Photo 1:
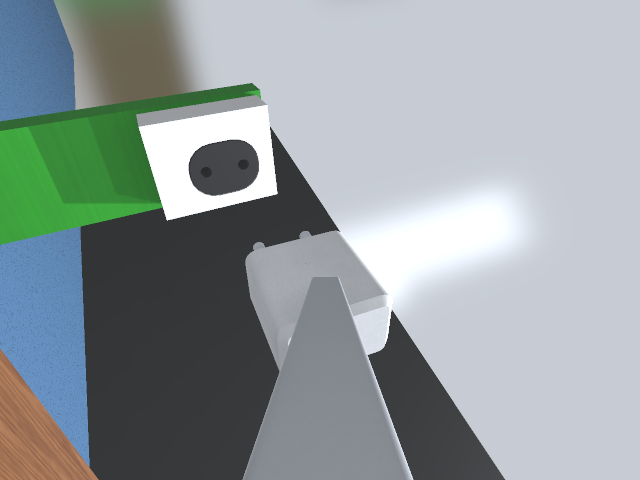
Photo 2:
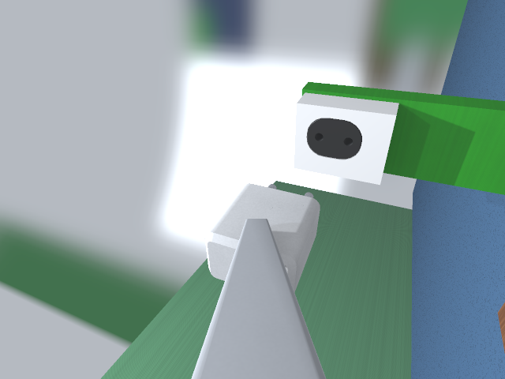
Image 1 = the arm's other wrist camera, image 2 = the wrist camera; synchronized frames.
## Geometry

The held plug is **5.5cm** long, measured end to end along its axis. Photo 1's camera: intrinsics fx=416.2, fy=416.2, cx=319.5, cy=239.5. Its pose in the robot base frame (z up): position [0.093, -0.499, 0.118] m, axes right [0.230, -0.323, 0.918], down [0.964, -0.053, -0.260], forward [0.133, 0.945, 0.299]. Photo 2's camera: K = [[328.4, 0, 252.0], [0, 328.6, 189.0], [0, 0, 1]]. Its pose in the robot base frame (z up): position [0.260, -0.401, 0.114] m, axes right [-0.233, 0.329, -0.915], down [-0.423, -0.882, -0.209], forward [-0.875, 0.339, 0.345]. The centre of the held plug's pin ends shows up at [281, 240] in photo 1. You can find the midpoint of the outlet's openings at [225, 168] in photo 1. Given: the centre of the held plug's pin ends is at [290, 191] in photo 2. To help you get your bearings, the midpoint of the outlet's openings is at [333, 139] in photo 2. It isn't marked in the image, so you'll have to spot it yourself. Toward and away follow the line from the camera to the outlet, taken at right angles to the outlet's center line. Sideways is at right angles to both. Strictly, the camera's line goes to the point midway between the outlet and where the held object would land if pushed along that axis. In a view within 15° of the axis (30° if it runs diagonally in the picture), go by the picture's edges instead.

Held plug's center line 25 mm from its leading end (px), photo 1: [303, 279]
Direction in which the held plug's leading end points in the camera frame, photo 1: [-0.38, -0.55, 0.74]
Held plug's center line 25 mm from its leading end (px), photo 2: [273, 221]
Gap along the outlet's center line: 67.3 mm
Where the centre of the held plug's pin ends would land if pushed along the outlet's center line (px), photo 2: [323, 132]
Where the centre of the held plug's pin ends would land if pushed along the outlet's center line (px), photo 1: [239, 172]

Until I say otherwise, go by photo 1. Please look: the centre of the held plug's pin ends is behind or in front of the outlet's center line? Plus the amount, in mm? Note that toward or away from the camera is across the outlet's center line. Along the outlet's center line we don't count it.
Behind, 5.8 mm

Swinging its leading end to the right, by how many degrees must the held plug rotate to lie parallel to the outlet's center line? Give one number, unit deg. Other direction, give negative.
-1

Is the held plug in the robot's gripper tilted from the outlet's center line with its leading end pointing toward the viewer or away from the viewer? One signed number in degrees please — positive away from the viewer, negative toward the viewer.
-2

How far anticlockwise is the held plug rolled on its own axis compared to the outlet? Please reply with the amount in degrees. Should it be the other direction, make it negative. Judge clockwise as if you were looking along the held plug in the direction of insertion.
-1

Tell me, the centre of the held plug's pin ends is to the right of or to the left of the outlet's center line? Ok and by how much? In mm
Right, 5.1 mm

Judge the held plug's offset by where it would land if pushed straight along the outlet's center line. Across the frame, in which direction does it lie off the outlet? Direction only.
right
